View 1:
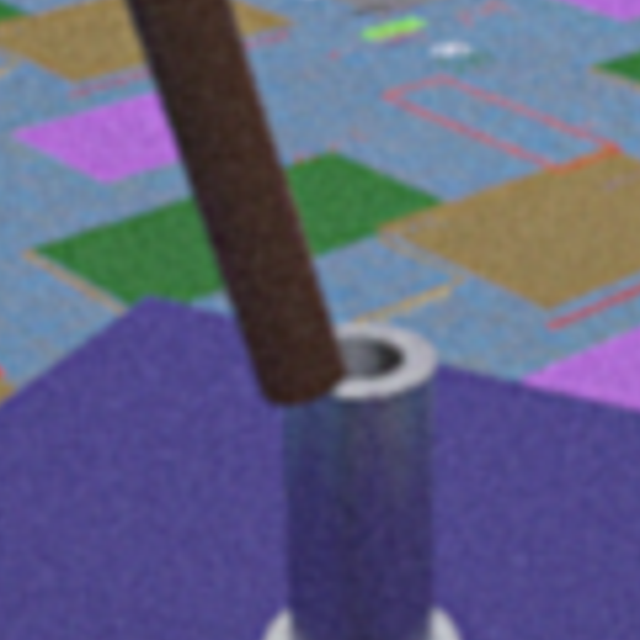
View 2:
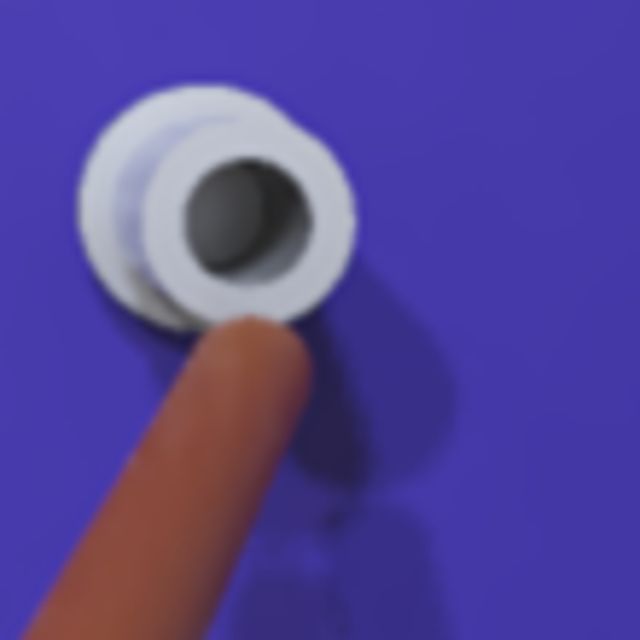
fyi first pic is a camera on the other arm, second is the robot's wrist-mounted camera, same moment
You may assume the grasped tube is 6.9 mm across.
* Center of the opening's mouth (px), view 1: (357, 358)
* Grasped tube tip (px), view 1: (304, 381)
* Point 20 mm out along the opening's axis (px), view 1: (354, 121)
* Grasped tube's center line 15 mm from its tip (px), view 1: (246, 207)
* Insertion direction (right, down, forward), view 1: [0.00, 0.88, 0.47]
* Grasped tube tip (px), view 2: (251, 374)
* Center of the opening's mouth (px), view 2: (247, 222)
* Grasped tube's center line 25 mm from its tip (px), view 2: (196, 481)
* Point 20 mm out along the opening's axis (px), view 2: (288, 234)
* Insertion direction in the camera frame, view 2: [0.07, -0.05, 1.00]
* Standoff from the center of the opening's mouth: 2 mm
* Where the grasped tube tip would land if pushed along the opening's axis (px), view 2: (247, 371)
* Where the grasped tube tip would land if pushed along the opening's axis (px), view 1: (305, 406)

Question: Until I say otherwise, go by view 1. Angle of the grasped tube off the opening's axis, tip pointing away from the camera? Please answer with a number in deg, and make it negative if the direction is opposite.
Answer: 1

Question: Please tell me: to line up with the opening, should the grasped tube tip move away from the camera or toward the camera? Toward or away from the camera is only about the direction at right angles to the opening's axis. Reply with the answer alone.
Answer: Away

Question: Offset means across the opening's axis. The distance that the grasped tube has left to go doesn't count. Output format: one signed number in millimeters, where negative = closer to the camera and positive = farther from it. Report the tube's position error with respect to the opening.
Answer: -8

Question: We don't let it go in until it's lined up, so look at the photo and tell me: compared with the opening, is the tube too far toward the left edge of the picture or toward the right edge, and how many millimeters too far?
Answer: Toward the left edge, 4 mm

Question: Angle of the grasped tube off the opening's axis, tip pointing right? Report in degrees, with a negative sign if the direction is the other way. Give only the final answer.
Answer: 15

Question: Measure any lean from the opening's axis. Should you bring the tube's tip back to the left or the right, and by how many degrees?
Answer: The left, 15°
